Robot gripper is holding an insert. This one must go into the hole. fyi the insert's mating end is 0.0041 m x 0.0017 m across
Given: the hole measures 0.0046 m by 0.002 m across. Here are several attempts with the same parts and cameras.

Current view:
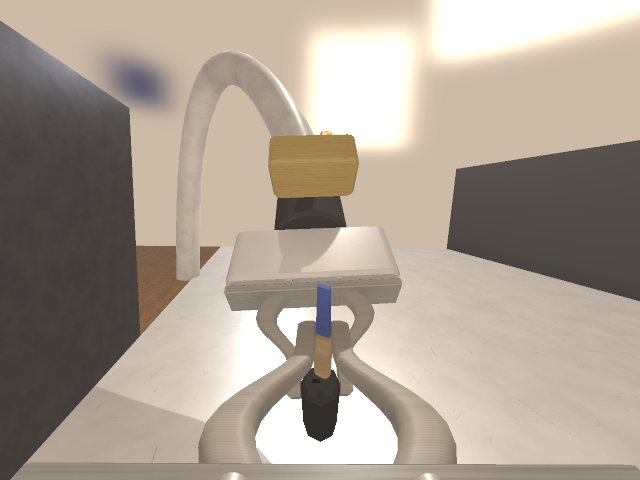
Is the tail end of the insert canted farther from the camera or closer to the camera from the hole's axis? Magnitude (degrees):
0°
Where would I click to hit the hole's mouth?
[315, 381]
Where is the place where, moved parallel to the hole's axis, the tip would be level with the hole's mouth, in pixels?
[322, 379]
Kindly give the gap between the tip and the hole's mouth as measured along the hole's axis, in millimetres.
2.9 mm

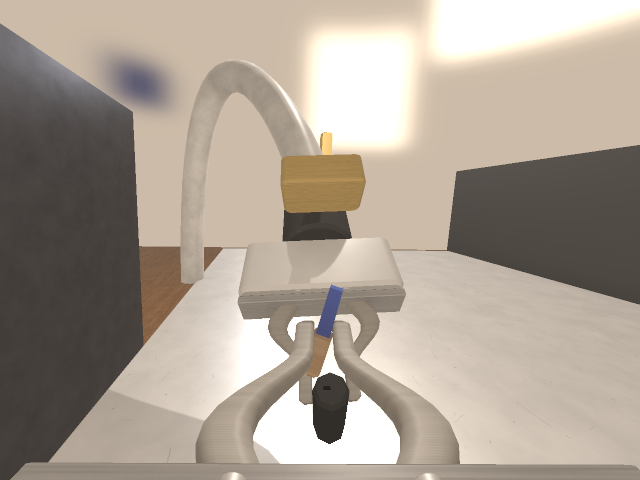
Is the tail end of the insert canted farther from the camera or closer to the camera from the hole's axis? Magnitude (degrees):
Closer, 1°
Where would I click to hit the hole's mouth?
[326, 388]
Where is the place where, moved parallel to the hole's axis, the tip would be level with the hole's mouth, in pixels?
[311, 391]
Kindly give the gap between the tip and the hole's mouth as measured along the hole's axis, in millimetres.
16.2 mm

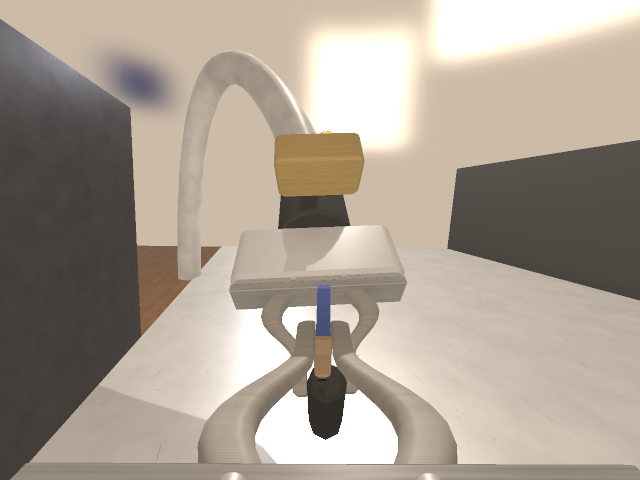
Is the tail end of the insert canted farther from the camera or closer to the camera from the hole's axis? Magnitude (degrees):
0°
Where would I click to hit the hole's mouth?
[322, 378]
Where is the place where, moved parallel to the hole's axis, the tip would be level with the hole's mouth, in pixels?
[322, 378]
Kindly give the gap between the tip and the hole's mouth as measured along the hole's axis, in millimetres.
2.2 mm

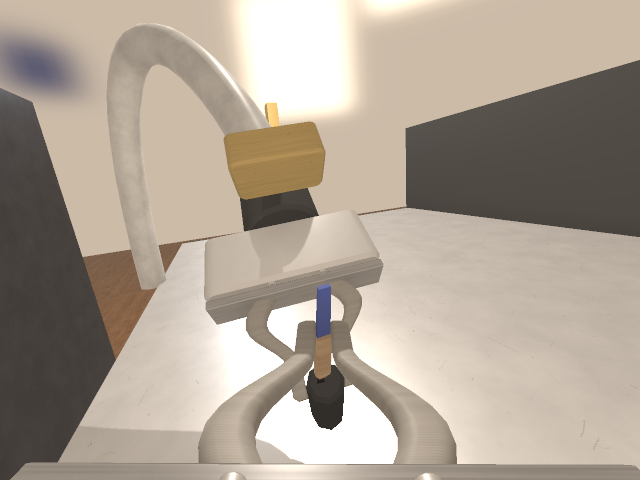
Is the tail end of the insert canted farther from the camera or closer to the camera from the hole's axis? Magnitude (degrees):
Farther, 6°
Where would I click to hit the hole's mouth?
[320, 380]
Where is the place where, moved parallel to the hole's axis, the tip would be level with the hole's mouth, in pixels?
[322, 380]
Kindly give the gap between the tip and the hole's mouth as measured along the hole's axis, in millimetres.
4.2 mm
